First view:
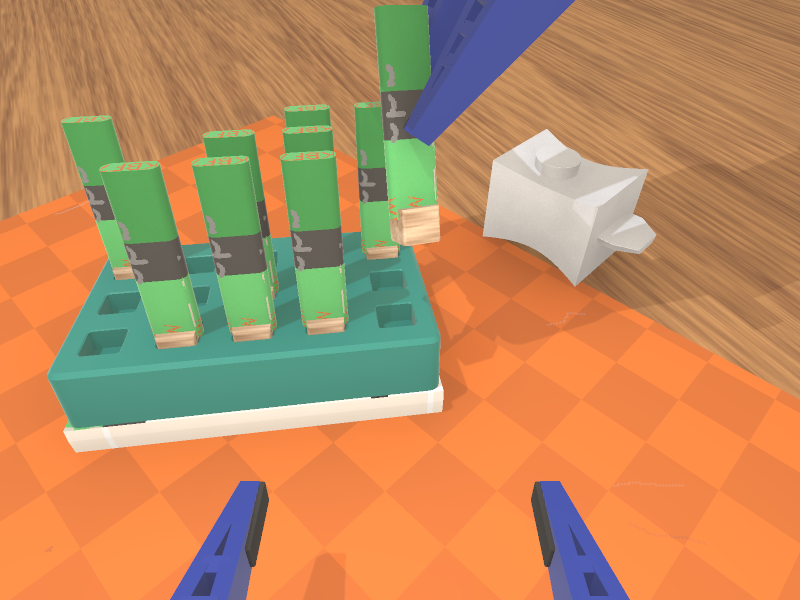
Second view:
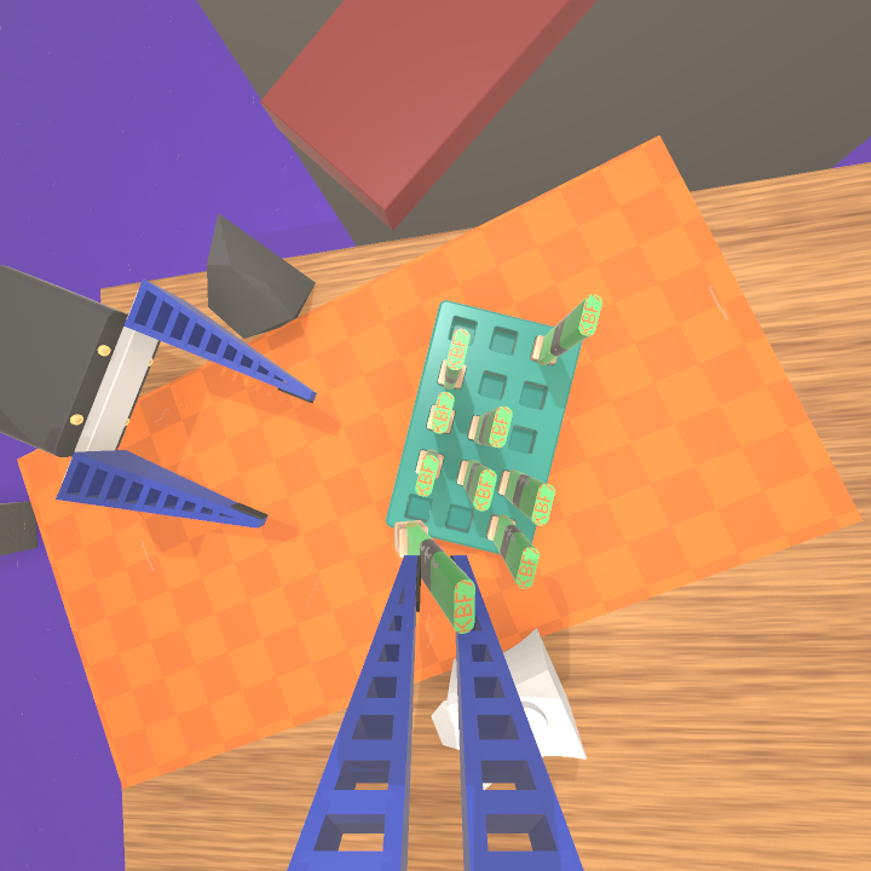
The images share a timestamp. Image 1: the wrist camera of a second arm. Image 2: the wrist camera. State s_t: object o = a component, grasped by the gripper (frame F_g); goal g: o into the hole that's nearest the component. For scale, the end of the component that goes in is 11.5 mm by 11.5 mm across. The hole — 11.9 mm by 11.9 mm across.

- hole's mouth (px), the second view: (418, 508)
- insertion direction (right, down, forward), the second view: [0.00, 0.00, 1.00]
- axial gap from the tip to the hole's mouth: 27.6 mm
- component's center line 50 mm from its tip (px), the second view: (449, 586)
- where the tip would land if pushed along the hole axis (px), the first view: (414, 316)
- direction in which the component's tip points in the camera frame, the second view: [-0.31, -0.06, 0.95]
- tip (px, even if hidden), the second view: (407, 534)
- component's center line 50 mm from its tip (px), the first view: (404, 55)
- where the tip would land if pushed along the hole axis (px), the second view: (412, 519)
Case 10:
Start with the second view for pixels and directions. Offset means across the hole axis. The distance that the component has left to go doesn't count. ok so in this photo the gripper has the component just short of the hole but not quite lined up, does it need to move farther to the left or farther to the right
farther to the right
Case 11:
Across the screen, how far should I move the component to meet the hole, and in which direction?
3.2 mm to the right
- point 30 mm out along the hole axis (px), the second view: (415, 522)
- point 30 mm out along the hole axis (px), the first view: (394, 232)
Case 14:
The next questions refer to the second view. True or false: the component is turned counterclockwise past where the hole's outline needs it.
True
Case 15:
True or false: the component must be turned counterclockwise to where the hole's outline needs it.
False
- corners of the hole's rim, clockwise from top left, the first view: (375, 305), (411, 302), (417, 324), (379, 327)
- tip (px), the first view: (415, 240)
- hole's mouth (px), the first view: (395, 314)
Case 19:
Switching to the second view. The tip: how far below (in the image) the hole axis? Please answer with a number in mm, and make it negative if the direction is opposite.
+5.3
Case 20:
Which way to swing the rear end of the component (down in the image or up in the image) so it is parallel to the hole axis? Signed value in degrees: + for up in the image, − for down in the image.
+3.4
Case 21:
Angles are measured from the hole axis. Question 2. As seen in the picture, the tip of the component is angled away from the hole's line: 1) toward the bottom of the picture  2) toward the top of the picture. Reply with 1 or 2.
2
